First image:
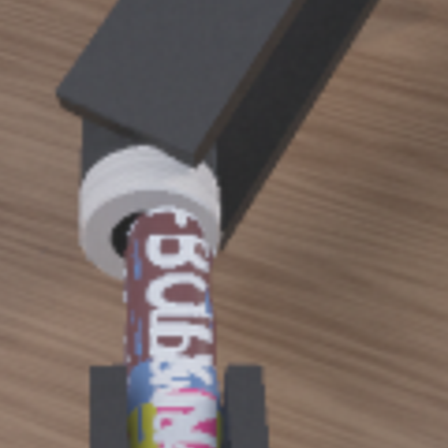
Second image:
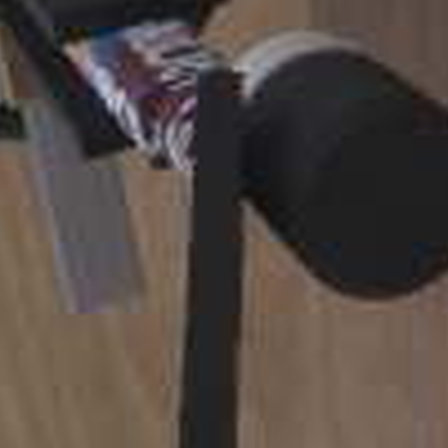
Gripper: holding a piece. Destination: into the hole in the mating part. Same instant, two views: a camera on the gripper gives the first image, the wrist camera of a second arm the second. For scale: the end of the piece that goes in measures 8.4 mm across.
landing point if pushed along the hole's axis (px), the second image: [231, 156]
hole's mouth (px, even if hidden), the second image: [300, 120]
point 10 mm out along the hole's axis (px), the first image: [152, 301]
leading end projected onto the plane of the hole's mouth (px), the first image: [165, 196]
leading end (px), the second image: [214, 138]
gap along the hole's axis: 5.8 mm
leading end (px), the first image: [166, 232]
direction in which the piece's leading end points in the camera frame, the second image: [0.30, 0.20, -0.93]
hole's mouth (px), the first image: [150, 238]
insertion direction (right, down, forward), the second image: [0.29, 0.20, -0.93]
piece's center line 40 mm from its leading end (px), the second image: [123, 39]

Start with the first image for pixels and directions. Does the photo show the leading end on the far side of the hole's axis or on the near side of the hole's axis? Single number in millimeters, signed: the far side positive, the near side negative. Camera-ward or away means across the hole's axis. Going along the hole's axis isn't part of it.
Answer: -6.9

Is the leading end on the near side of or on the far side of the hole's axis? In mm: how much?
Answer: near side, 6.9 mm
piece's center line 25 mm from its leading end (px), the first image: [172, 408]
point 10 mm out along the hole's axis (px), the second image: [269, 91]
